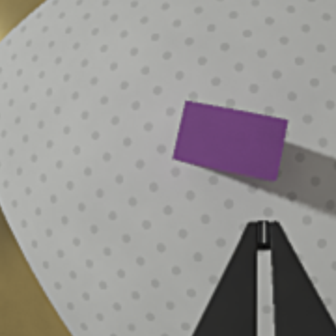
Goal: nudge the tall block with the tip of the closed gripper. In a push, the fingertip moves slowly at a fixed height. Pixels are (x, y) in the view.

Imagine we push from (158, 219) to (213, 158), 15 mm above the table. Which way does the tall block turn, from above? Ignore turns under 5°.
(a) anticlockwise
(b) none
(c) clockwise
c
